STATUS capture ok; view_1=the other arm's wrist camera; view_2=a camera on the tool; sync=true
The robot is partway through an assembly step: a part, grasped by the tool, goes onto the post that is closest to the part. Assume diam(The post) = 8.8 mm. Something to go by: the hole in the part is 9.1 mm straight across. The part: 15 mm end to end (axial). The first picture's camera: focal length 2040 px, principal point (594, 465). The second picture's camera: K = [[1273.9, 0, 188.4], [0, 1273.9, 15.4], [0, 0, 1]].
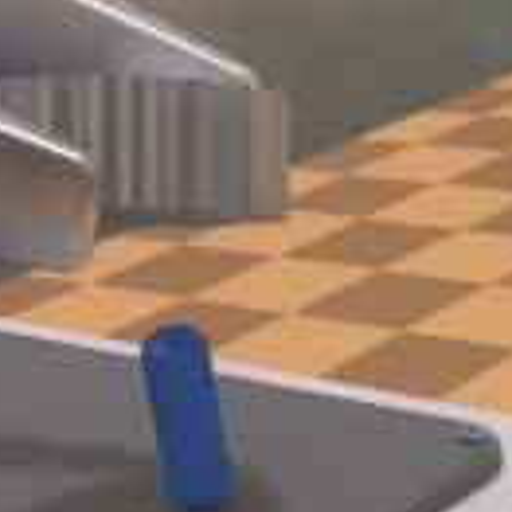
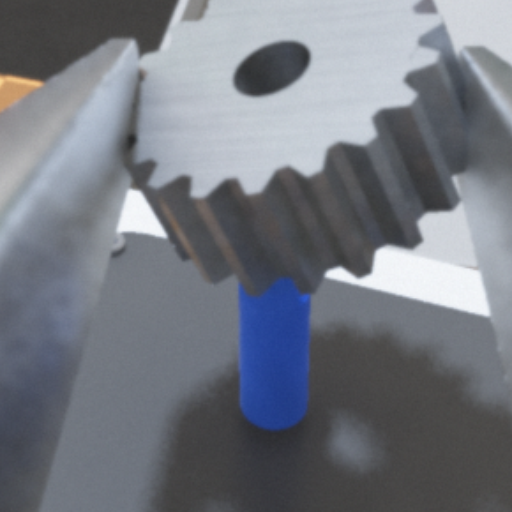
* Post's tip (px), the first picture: (171, 332)
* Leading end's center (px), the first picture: (135, 217)
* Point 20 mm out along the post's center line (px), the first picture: (144, 182)
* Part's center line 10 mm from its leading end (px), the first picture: (134, 136)
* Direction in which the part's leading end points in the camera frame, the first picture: [0.00, 1.00, 0.05]
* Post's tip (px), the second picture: (274, 276)
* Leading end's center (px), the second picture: (319, 165)
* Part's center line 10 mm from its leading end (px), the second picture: (288, 102)
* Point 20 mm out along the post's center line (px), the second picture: (275, 149)
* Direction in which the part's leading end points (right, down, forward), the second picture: [0.39, 0.76, 0.52]
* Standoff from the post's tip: 17.0 mm
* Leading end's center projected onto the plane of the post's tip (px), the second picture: (315, 272)
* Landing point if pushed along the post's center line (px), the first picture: (158, 346)
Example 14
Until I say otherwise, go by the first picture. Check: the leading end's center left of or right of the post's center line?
Left
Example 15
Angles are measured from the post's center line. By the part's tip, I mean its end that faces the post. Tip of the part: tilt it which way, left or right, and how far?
9.8° to the right
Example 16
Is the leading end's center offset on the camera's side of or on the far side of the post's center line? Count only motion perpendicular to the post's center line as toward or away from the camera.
Camera's side
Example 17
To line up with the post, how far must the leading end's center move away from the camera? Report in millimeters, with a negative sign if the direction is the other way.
+4.6
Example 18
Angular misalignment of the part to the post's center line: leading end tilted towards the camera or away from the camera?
Towards
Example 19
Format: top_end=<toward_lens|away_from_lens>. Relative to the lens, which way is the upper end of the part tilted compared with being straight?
top_end=away_from_lens
